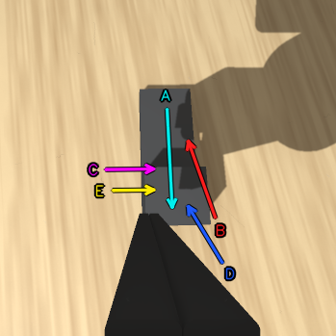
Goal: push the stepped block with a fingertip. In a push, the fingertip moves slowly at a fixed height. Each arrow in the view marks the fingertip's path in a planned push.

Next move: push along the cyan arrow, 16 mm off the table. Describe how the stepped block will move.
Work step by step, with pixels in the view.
The push goes from [167, 109] to [172, 207].
In the view, it goes mostly down.
The center of mass is at [169, 171].
The push's line passes through the center of mass.
Pushing down, through the center of mass, slides it with almost no turn.
Answer: It slides along with almost no turn.
